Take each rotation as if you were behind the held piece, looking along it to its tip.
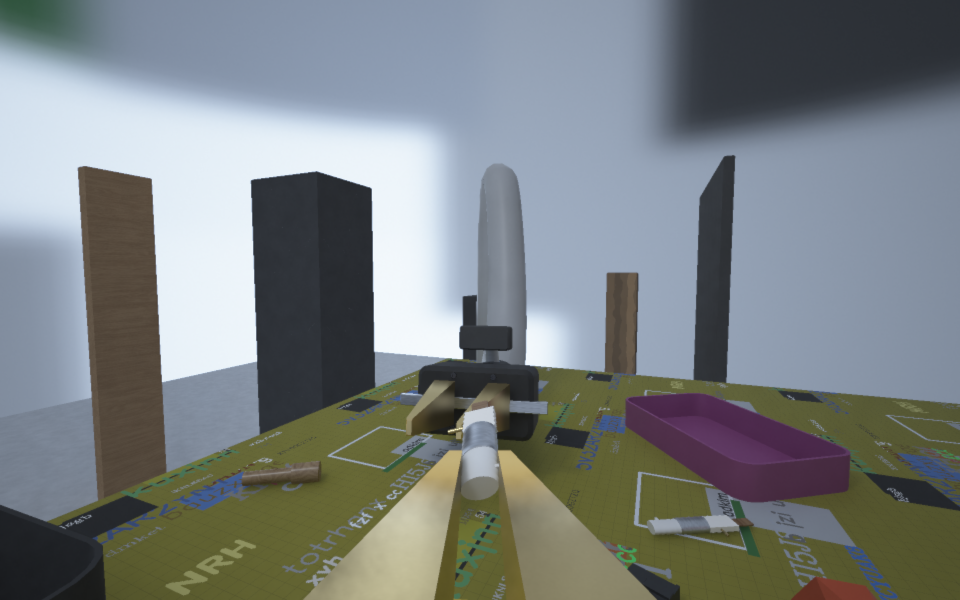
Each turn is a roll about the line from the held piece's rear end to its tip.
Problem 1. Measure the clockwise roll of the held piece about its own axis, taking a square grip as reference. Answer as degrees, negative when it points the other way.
-14
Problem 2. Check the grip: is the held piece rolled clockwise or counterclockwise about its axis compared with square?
counterclockwise
